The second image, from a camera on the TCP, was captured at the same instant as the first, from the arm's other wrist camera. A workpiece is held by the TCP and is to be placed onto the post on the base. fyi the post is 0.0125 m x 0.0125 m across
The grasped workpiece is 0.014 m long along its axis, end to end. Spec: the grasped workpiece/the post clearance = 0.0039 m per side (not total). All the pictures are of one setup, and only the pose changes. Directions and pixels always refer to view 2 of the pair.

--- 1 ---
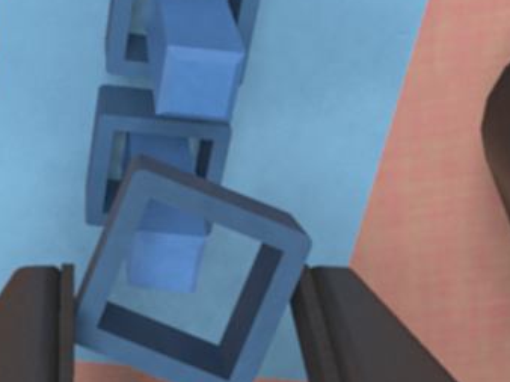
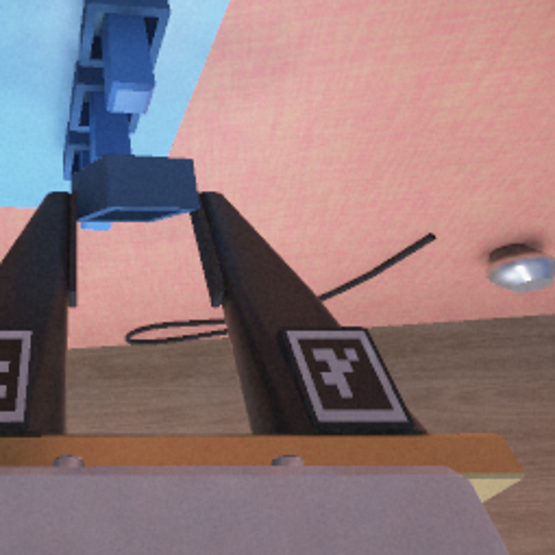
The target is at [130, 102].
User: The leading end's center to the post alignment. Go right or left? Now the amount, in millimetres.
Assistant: Right, 2.7 mm
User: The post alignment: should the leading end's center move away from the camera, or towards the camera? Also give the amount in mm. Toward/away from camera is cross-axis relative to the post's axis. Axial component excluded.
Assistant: Towards, 12.4 mm

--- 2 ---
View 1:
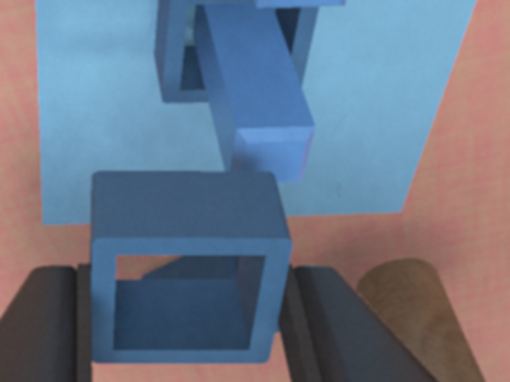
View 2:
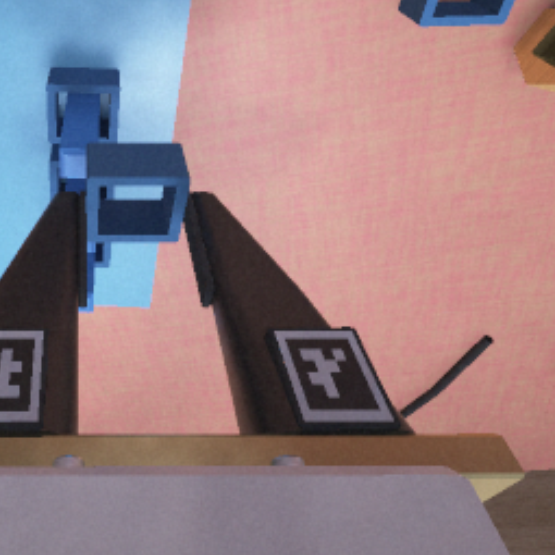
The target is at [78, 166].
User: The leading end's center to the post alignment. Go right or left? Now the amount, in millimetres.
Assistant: Left, 16.3 mm
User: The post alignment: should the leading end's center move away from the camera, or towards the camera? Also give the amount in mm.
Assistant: Away, 5.0 mm

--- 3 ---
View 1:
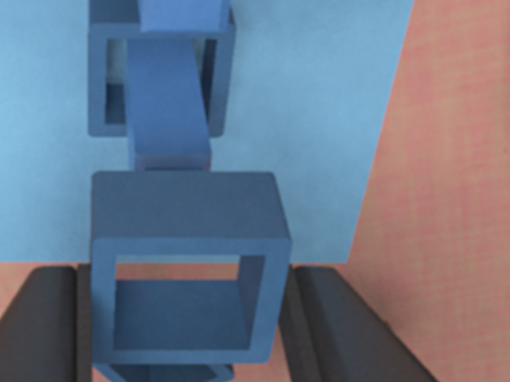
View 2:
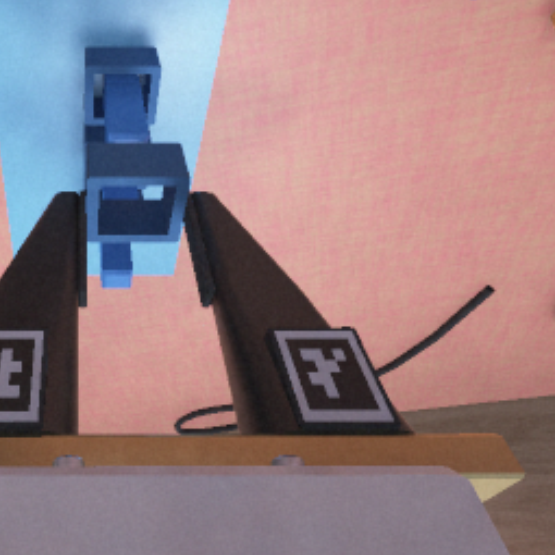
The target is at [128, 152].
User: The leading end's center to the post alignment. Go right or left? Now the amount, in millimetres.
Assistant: 0.0 mm
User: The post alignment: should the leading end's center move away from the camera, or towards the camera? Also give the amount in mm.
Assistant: 0.0 mm

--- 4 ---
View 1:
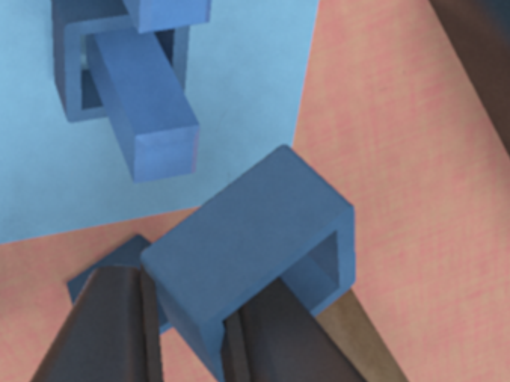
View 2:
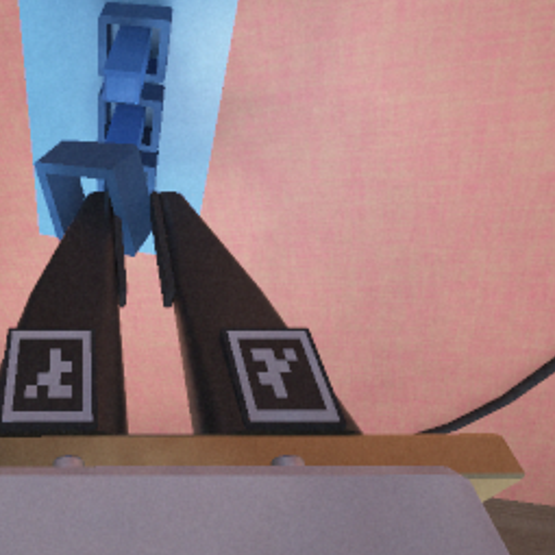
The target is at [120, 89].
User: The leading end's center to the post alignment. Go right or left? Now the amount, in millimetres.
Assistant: Left, 4.0 mm
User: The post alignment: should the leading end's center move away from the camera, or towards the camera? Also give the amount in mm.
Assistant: Towards, 12.7 mm
